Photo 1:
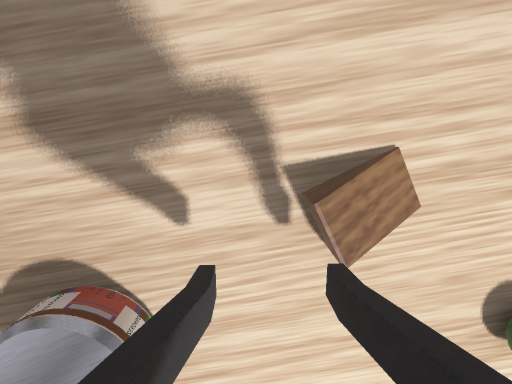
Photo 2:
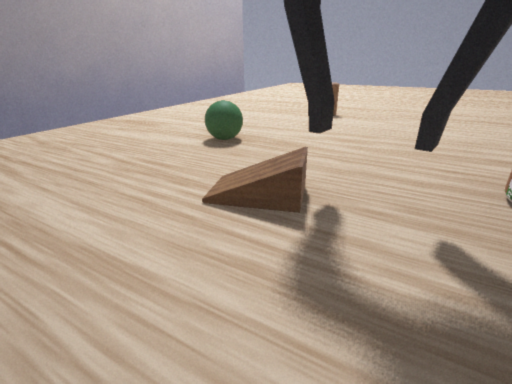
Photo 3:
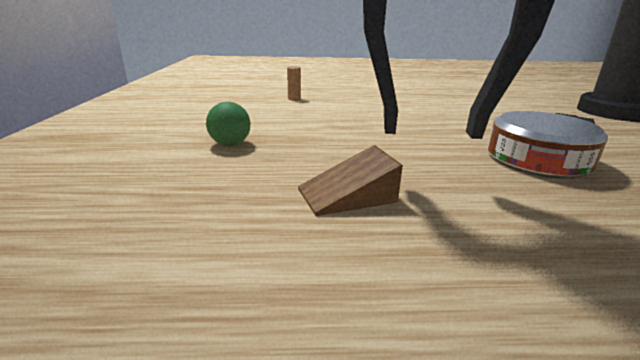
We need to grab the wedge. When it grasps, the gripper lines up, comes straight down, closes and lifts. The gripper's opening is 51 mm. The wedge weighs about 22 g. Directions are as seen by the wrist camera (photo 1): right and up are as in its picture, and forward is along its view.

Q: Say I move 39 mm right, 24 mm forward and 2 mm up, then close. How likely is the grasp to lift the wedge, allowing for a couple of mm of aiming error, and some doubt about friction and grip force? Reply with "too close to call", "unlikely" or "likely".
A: unlikely

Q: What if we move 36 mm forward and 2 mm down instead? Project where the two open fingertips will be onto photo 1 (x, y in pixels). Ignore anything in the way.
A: (225, 263) and (310, 262)
